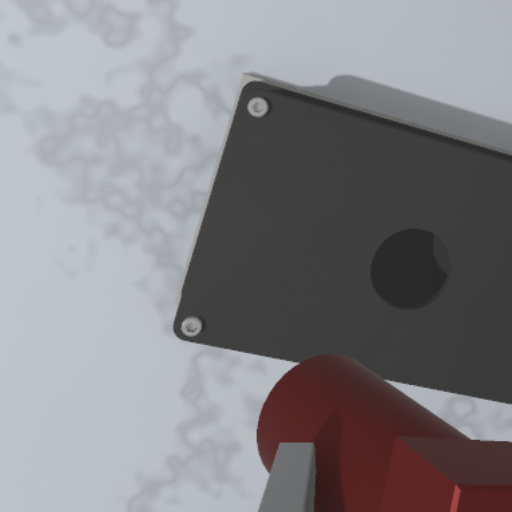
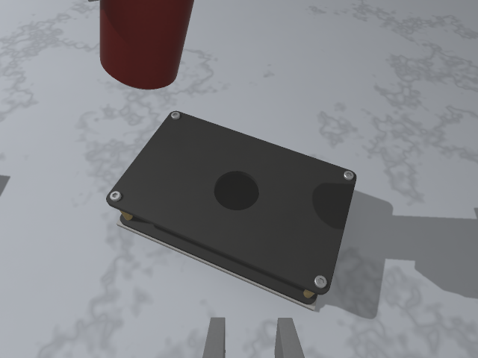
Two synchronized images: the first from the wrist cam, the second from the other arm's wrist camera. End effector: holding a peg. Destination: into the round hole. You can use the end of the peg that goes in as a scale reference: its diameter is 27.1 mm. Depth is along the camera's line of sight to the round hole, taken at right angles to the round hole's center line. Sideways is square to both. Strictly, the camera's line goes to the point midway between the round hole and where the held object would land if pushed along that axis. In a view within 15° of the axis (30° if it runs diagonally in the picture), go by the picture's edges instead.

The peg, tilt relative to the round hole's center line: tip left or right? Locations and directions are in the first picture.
left

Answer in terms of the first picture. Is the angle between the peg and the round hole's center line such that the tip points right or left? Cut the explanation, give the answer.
left

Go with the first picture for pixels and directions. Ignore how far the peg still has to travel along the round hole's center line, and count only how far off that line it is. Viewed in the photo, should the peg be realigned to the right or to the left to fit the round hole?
Right

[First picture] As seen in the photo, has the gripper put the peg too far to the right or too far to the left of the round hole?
It has put it too far to the left.
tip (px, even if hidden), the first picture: (317, 417)
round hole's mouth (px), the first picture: (411, 269)
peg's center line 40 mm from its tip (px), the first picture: (415, 509)
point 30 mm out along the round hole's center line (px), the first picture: (434, 303)
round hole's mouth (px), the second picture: (236, 189)
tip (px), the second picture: (139, 68)
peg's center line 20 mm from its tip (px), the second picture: (145, 16)
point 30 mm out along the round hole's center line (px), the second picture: (238, 160)
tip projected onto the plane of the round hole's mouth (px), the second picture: (172, 184)
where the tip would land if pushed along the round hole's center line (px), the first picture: (292, 280)

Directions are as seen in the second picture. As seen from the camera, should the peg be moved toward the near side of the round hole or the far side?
near

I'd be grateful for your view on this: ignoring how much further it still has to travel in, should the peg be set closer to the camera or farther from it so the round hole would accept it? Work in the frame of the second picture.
closer
